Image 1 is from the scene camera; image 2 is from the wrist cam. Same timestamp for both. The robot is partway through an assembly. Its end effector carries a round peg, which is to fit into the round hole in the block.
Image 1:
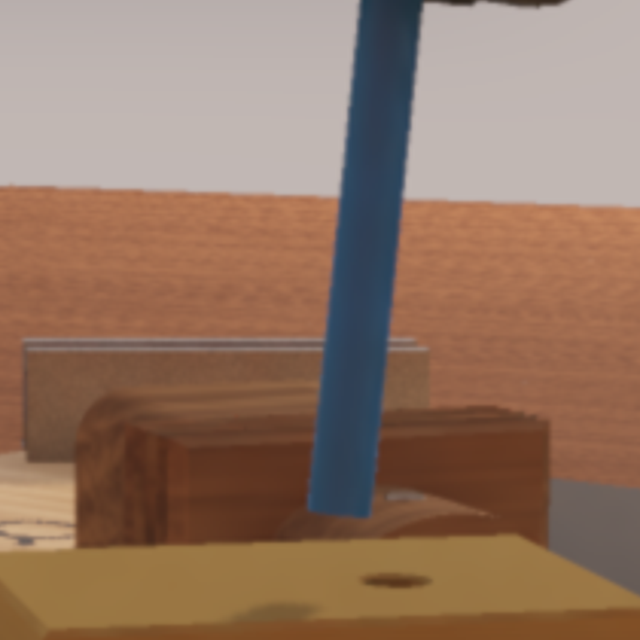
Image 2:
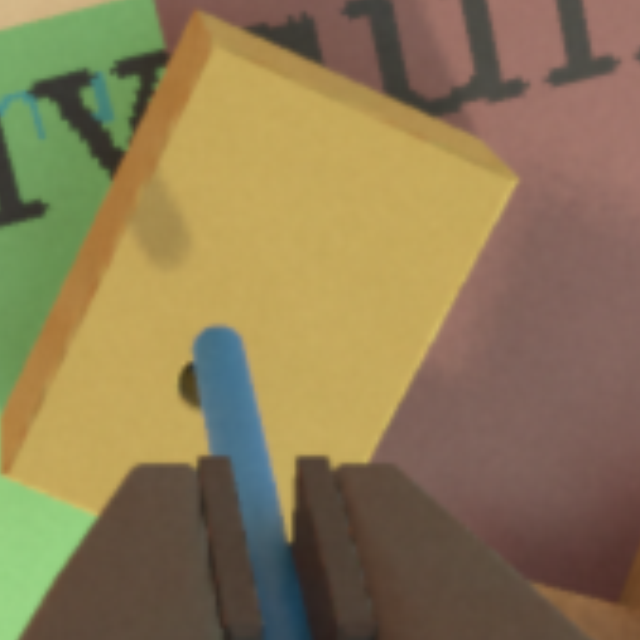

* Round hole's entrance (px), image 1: [394, 580]
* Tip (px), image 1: [338, 512]
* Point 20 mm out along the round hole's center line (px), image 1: [398, 277]
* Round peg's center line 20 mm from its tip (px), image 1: [370, 206]
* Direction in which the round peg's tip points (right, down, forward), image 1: [-0.10, 0.99, 0.01]
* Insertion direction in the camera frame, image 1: [-0.01, 1.00, 0.07]
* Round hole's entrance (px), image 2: [204, 383]
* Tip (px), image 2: [217, 349]
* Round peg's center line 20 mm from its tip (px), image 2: [239, 456]
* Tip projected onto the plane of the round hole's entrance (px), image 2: [212, 332]
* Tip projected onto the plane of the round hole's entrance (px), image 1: [338, 586]

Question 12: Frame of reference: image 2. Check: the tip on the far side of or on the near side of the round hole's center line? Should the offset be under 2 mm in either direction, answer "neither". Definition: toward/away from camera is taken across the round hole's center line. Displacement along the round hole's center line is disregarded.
Near side

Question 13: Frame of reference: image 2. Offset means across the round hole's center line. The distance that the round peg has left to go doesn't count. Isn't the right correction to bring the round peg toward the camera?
No

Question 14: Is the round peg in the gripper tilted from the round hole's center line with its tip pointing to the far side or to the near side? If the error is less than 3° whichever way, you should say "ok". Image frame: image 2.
Near side

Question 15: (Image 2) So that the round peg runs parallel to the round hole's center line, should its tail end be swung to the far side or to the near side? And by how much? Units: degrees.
Near side, 6°

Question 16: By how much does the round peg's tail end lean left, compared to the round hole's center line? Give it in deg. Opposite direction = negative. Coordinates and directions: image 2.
2

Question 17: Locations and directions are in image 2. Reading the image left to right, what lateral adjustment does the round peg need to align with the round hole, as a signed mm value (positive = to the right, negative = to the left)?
-2 mm

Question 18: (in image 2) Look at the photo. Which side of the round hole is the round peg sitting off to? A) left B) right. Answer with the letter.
B
